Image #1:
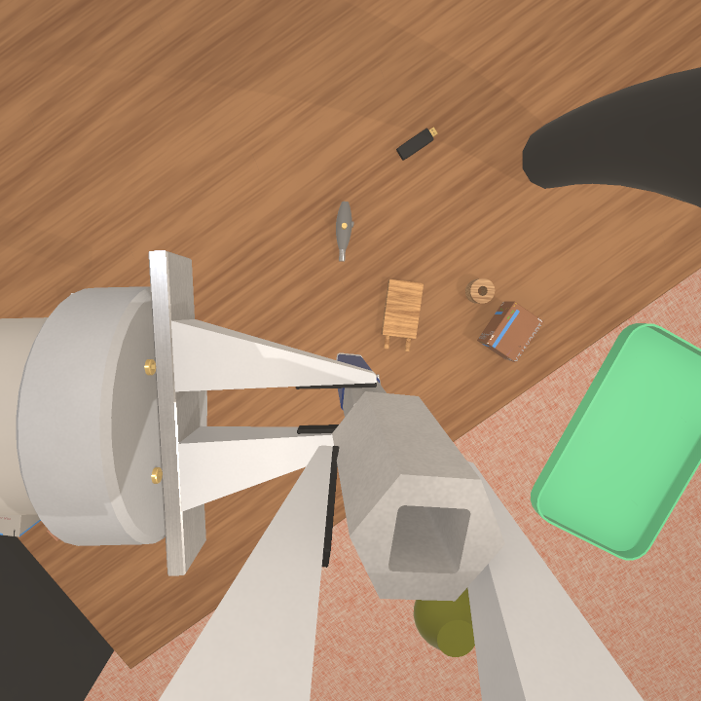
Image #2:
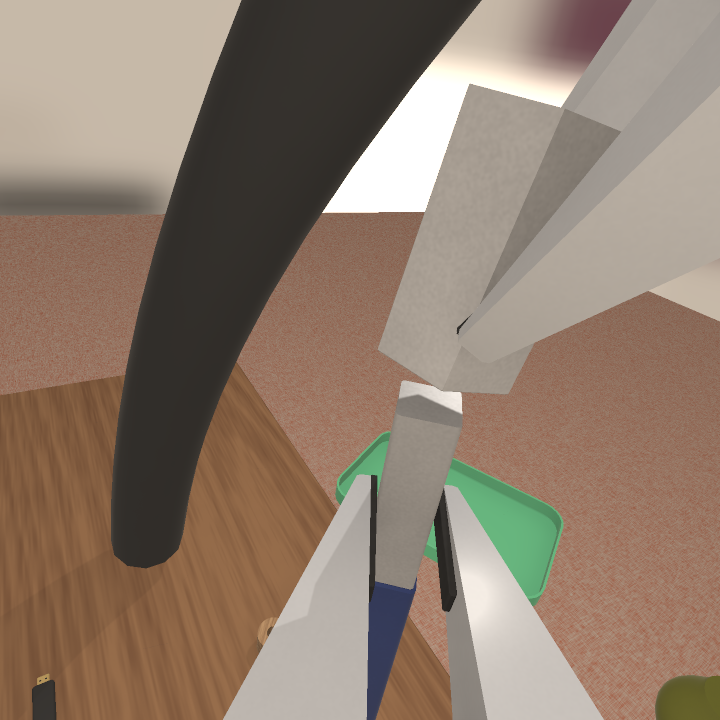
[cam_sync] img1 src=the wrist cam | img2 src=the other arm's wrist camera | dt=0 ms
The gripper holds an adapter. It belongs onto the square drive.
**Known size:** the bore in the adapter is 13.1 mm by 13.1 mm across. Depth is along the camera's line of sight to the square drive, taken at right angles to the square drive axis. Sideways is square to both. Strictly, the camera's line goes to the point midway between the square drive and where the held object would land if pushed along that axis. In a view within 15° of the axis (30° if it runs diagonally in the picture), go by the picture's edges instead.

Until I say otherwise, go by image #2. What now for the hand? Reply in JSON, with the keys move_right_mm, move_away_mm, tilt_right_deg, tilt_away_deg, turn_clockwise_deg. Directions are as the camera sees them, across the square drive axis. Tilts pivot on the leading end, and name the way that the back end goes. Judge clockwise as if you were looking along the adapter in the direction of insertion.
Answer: {"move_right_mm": -0.1, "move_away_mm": -2.0, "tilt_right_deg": -8, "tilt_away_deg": -5, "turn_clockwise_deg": -1}
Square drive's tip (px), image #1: x=373, y=426
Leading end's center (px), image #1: x=385, y=437
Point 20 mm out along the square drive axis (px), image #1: x=382, y=447
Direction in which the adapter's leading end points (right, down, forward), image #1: [-0.11, -0.24, 0.97]
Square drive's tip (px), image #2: x=430, y=402
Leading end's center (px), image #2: x=442, y=356
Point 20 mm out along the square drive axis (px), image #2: x=453, y=311
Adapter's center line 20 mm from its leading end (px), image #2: x=483, y=258
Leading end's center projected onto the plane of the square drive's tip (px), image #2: x=432, y=397
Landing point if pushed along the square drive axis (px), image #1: x=380, y=428
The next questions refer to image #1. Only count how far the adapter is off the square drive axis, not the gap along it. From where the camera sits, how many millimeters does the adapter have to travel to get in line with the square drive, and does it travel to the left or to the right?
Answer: 1.6 mm, to the left
